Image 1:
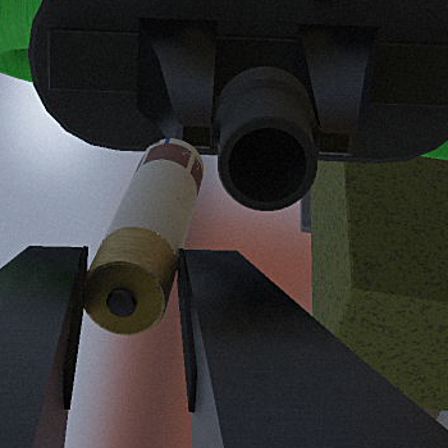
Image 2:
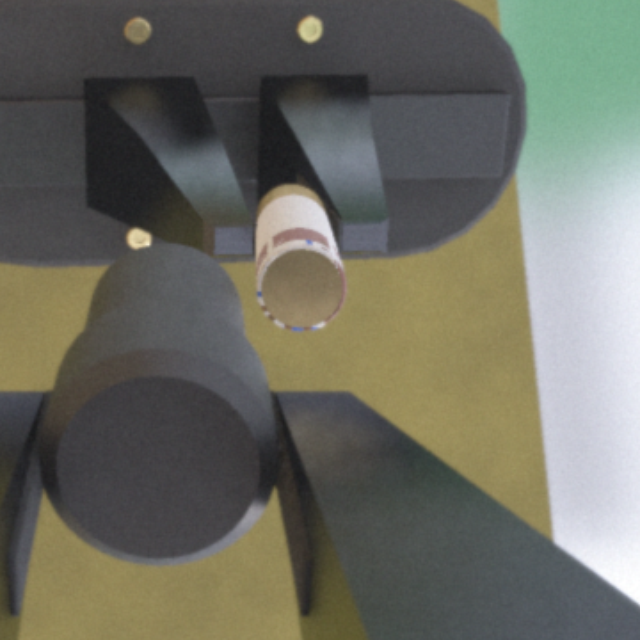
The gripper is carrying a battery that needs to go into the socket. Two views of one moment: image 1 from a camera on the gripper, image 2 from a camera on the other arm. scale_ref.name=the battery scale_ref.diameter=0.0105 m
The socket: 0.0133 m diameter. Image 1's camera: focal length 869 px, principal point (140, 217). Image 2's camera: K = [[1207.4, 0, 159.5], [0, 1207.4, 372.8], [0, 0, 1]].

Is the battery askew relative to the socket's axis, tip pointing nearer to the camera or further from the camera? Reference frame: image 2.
Nearer

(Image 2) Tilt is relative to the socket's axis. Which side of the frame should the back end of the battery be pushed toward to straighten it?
Left

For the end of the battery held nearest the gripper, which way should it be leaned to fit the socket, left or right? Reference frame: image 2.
left

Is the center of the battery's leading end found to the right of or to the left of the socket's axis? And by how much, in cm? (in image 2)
Right, 1.6 cm

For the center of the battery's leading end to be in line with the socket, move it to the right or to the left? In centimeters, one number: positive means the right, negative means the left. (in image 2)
-1.6
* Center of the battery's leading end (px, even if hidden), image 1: (172, 167)
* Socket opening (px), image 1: (267, 165)
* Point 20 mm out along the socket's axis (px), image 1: (270, 204)
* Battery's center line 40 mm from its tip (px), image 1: (128, 283)
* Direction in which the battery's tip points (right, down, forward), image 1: [0.17, -0.41, 0.90]
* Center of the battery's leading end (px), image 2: (301, 288)
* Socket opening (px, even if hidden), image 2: (165, 316)
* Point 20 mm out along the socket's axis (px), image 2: (168, 264)
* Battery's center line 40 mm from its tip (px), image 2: (291, 223)
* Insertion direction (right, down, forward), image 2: [-0.02, 0.37, -0.93]
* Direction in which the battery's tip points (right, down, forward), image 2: [-0.07, 0.31, -0.95]
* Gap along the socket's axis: 0.7 cm
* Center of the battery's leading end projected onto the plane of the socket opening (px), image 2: (307, 309)
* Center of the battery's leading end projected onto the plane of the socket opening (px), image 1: (175, 155)
